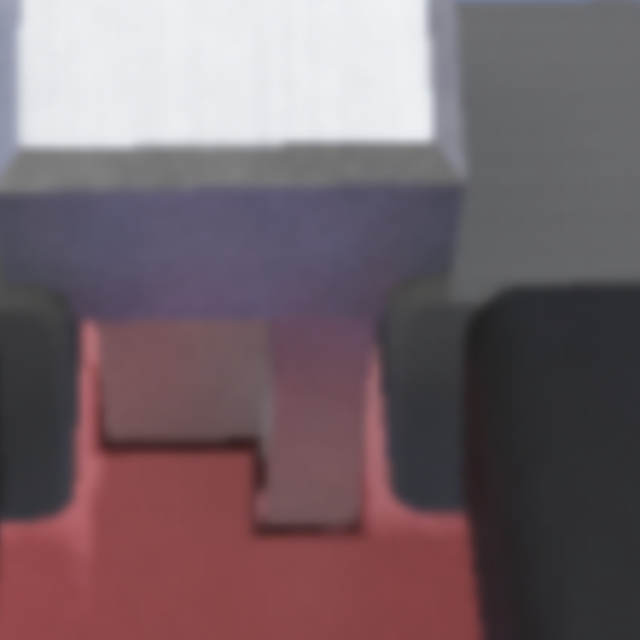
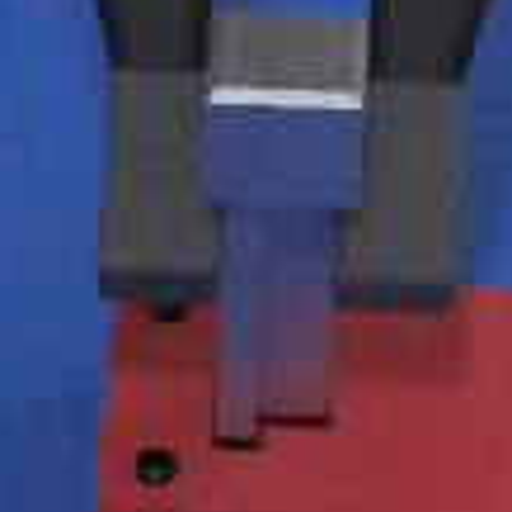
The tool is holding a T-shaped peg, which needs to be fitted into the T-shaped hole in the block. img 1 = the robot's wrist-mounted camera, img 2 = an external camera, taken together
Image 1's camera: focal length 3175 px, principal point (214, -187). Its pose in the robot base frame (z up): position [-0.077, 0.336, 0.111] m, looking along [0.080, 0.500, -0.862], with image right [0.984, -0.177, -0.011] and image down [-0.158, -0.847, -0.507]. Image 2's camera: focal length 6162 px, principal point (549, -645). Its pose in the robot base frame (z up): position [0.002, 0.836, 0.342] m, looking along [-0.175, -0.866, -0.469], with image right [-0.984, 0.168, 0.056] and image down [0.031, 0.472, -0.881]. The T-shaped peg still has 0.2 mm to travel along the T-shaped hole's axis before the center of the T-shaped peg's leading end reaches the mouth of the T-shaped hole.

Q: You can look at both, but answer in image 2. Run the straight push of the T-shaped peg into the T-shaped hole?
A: Yes. It's lined up and straight, so guide it straight in.
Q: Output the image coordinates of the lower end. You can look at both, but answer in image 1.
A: (230, 409)
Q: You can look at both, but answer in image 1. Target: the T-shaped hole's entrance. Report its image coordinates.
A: (227, 405)
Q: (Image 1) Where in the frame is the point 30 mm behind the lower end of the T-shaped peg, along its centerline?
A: (224, 99)
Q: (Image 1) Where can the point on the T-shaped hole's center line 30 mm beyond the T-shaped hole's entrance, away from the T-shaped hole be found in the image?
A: (220, 95)
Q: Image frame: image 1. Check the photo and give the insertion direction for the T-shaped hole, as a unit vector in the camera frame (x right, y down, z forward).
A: [0.01, 0.51, 0.86]
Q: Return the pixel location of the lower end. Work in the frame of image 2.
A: (272, 409)
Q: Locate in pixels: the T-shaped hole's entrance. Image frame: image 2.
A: (273, 412)
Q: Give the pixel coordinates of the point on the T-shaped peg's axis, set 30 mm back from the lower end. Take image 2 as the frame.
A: (283, 142)
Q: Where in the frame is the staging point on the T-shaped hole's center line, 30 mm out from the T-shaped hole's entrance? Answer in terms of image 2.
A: (284, 145)
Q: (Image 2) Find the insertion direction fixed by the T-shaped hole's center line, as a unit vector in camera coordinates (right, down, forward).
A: [-0.06, 0.88, 0.47]
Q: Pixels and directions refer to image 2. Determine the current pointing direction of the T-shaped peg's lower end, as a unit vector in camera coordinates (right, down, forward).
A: [-0.05, 0.88, 0.47]
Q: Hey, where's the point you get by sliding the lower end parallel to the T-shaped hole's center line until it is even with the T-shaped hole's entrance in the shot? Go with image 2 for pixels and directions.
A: (272, 411)
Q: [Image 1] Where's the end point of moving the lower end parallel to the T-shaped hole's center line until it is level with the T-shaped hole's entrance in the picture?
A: (230, 410)
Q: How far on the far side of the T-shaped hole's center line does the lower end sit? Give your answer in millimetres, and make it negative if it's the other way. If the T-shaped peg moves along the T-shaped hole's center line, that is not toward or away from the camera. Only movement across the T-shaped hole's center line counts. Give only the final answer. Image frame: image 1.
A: 0
